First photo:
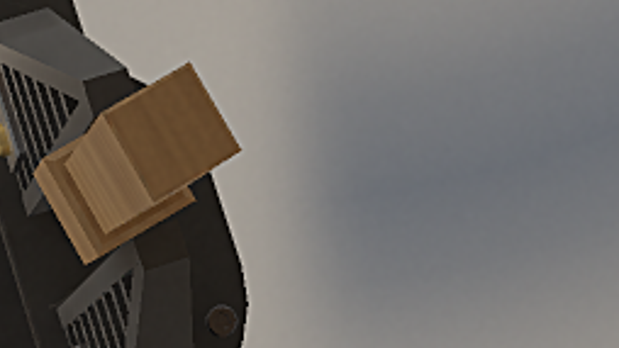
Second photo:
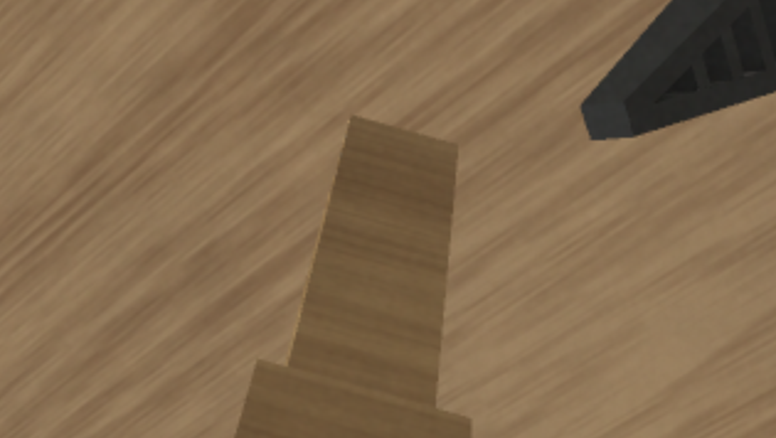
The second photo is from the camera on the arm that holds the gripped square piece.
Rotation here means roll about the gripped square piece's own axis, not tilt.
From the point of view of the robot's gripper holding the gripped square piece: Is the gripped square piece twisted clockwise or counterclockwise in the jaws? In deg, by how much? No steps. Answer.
Clockwise, 12.6 degrees
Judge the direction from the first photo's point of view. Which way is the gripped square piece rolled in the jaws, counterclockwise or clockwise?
Counterclockwise
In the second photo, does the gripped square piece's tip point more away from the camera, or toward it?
Away
